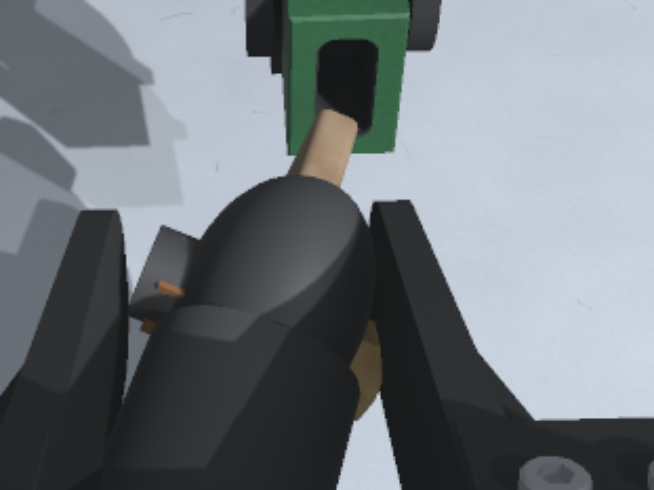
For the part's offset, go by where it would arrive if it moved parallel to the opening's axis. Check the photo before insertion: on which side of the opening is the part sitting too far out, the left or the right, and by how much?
The left, 3 mm
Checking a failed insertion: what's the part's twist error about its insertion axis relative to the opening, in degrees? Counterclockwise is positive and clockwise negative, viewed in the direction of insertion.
-17°
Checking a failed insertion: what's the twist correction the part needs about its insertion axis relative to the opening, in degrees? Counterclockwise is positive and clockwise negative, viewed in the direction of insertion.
17°
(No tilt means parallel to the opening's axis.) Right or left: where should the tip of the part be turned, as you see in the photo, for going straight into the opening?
left
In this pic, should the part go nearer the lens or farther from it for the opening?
Nearer
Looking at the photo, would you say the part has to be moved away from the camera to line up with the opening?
No
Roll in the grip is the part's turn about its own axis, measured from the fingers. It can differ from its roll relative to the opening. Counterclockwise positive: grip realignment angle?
+17°
